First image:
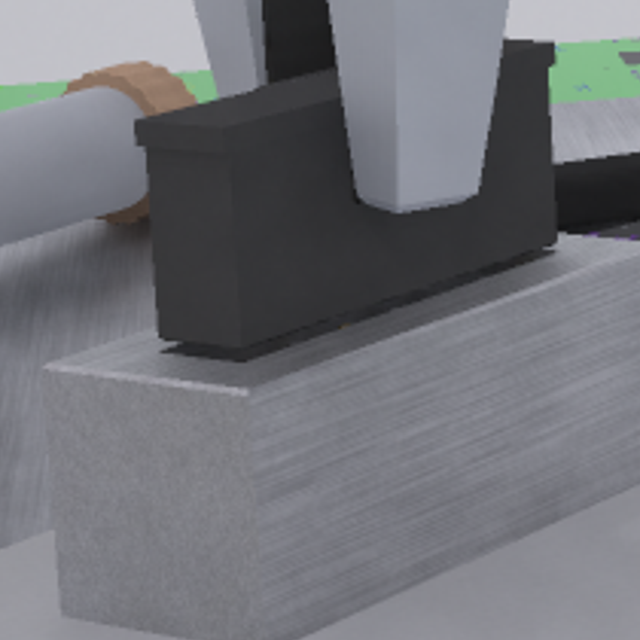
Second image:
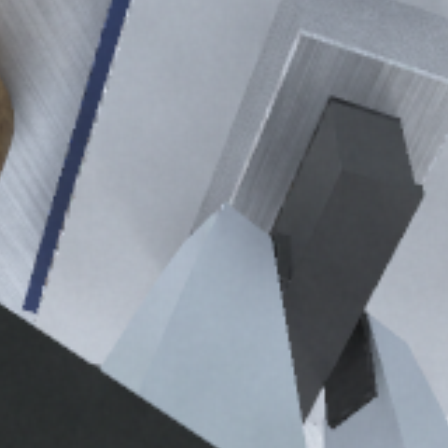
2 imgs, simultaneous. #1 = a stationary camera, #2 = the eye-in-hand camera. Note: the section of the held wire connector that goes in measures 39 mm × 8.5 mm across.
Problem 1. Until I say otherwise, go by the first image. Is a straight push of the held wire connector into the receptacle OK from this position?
Yes. It's lined up and straight, so slide it straight in.
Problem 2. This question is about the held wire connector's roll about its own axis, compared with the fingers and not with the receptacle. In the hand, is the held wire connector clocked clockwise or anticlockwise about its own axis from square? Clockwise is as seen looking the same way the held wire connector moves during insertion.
Anticlockwise
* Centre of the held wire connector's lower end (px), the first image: (367, 290)
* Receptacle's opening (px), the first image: (368, 299)
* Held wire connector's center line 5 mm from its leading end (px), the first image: (364, 229)
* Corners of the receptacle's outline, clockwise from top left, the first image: (155, 352), (478, 243), (561, 251), (242, 363)
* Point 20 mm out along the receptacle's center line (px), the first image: (352, 54)
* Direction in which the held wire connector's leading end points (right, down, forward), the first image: [0.04, 0.99, 0.12]
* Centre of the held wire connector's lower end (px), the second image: (302, 248)
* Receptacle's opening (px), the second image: (302, 244)
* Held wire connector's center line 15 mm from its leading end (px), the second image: (307, 320)
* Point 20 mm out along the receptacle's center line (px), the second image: (308, 345)
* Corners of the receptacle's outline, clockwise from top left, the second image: (330, 95), (402, 119), (279, 369), (216, 352)
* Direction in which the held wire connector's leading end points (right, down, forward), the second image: [0.04, -0.61, 0.79]
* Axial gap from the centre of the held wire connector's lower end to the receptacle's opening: 0.1 cm
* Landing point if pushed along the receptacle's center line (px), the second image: (302, 244)
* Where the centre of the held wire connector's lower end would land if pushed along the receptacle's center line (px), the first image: (368, 299)
